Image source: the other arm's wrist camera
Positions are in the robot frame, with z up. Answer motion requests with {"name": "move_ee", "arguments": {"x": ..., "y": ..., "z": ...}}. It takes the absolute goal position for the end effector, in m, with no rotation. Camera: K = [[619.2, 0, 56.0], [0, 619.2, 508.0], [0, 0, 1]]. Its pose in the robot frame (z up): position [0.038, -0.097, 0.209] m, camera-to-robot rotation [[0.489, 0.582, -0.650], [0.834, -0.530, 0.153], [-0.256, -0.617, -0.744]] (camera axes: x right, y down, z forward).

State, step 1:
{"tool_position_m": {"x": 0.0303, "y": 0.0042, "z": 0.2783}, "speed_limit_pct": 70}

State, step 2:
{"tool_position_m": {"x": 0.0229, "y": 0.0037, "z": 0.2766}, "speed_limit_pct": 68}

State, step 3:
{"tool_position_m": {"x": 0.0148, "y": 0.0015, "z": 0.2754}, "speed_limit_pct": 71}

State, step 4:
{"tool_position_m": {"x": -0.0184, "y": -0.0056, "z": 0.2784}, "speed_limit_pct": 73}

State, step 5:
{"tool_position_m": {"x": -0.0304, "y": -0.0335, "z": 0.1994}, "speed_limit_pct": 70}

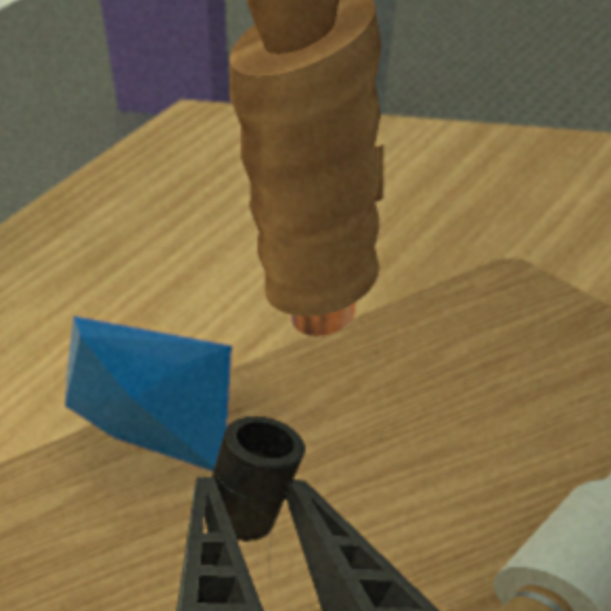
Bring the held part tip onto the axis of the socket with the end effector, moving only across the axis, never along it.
{"name": "move_ee", "arguments": {"x": -0.0323, "y": -0.0344, "z": 0.1998}}
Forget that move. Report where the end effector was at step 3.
{"x": 0.0148, "y": 0.0015, "z": 0.2754}
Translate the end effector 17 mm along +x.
{"name": "move_ee", "arguments": {"x": -0.0134, "y": -0.0335, "z": 0.1994}}
